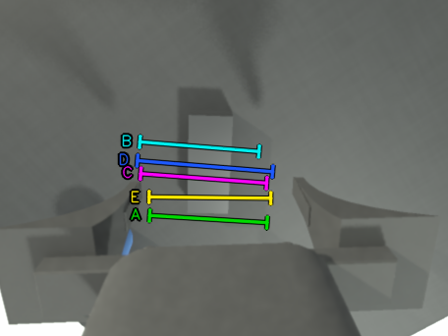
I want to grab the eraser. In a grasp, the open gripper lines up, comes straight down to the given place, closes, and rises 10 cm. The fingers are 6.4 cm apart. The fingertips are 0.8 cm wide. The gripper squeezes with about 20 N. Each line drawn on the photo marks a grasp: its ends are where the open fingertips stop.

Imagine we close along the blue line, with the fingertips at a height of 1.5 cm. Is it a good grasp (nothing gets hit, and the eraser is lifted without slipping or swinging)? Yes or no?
No
